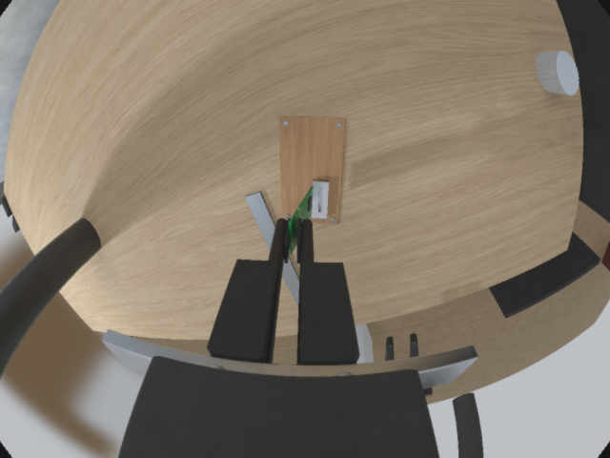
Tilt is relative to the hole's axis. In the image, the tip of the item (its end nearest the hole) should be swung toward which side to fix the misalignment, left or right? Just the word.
left

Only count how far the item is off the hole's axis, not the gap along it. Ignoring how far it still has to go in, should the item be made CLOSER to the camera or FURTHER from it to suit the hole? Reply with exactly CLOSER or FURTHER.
FURTHER

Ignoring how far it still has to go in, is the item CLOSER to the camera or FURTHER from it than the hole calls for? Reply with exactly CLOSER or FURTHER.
CLOSER

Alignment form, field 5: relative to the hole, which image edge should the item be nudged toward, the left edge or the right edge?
Right edge
